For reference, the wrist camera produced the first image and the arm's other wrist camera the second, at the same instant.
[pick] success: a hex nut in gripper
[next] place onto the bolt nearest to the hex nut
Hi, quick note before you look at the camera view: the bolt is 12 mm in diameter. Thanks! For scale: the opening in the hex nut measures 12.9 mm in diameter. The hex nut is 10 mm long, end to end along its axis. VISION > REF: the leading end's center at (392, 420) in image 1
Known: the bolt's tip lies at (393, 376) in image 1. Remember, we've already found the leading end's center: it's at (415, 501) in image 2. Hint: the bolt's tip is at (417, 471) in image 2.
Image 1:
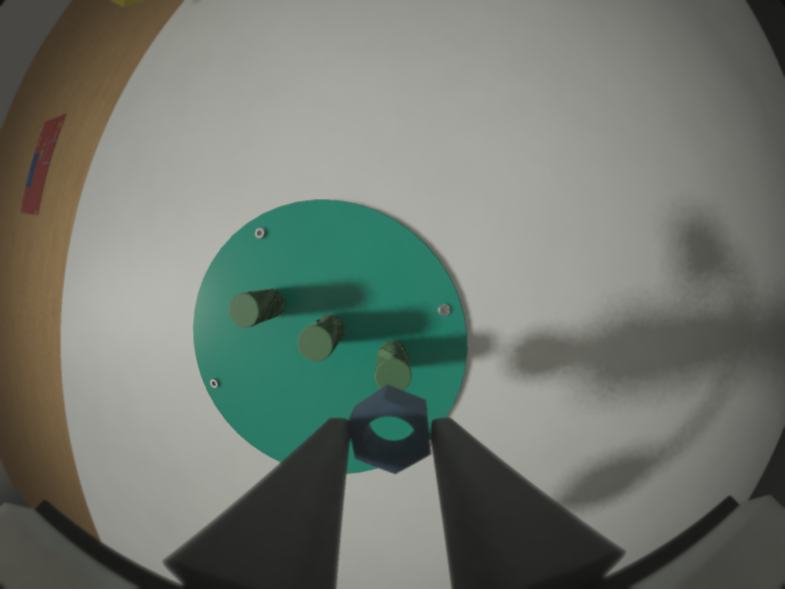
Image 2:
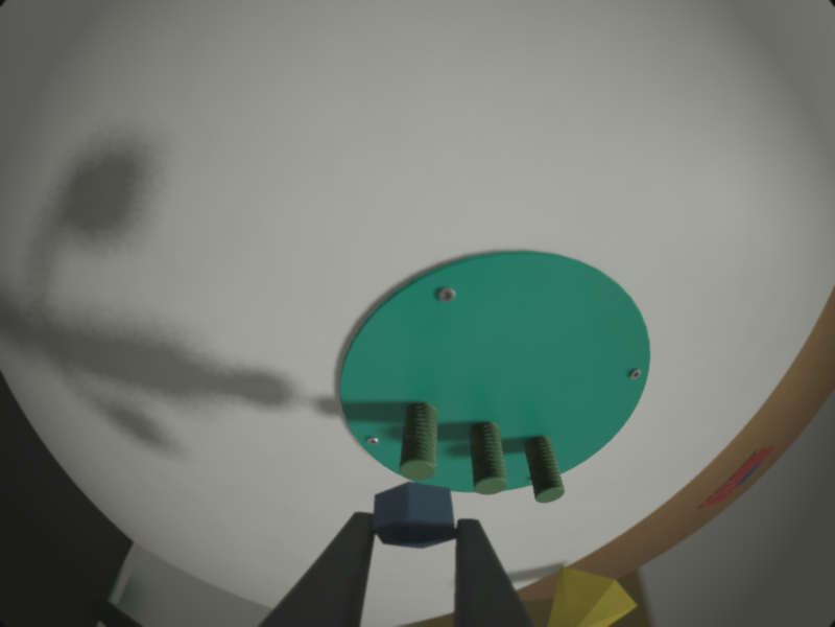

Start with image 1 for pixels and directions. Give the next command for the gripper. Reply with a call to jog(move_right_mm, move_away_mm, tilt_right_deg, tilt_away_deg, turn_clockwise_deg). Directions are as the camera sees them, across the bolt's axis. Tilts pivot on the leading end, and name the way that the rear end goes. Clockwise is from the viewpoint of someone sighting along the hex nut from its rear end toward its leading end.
jog(0.5, -7.8, 5, 0, 0)
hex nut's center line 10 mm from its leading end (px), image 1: (389, 439)
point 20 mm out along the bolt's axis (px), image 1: (394, 403)
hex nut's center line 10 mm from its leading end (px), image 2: (416, 534)
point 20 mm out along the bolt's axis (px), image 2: (413, 529)
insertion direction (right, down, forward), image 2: [0.05, -0.48, 0.87]
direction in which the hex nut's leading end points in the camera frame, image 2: [-0.03, -0.48, 0.88]
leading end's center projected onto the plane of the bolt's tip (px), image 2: (418, 457)
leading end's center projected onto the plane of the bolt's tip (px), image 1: (392, 399)
